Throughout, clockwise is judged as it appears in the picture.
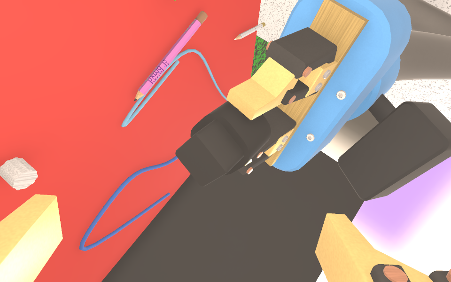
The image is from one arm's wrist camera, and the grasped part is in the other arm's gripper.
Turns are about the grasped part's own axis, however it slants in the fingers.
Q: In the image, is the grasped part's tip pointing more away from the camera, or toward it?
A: Toward
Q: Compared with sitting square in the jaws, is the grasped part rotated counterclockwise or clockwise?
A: Clockwise
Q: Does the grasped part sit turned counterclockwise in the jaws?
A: No
